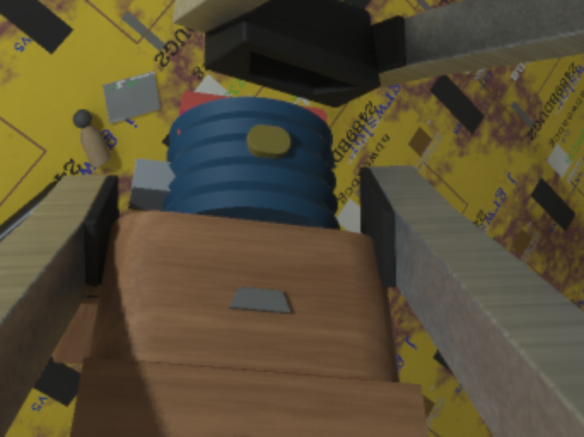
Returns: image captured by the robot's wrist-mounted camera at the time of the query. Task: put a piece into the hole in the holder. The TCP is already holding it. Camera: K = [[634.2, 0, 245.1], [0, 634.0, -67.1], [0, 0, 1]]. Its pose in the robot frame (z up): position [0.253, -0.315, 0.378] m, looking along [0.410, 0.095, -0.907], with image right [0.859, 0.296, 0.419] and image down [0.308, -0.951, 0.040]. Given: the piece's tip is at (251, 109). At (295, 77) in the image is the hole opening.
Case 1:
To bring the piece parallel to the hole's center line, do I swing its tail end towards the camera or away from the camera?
away

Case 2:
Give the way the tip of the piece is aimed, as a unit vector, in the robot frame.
[0.11, 0.73, -0.68]

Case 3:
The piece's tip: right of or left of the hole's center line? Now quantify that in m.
left, 0.0114 m

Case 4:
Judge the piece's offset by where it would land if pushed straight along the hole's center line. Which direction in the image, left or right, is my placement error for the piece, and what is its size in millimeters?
Left, 11.4 mm

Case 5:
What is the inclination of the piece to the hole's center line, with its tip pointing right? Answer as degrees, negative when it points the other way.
2

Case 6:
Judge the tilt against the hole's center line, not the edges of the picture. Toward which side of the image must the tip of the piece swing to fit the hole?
Left

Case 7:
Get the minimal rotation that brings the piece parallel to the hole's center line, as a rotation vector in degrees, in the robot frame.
[6, 4, 5]

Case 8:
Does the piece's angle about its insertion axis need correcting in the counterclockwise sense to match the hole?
No.

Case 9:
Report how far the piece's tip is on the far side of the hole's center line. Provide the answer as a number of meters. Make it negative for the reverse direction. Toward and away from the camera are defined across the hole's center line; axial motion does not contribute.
-0.0095

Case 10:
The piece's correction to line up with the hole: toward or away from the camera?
Away

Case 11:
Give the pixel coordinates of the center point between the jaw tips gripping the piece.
(239, 203)

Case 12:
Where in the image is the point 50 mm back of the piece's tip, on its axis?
(246, 348)

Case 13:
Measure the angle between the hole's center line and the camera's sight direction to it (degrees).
65°

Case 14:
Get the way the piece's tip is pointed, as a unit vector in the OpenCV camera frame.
[0.03, -0.69, 0.73]

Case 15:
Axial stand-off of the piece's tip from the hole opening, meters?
0.0123 m

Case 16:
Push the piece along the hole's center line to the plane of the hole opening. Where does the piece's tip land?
(250, 63)

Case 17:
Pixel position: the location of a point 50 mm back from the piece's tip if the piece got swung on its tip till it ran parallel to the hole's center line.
(255, 355)

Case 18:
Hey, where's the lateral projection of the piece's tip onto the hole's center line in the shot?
(297, 122)
